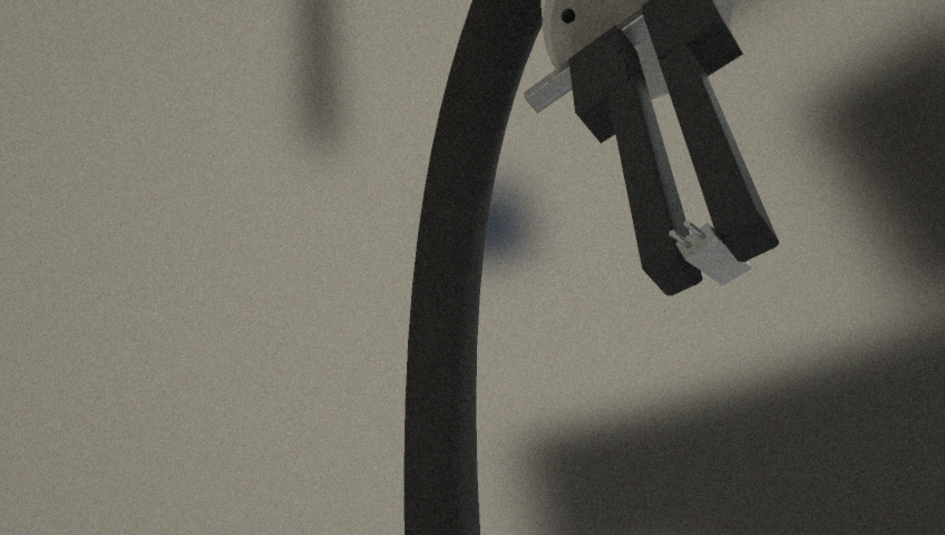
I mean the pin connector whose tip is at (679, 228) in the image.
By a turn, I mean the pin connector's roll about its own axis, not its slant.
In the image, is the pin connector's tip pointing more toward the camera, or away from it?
Toward
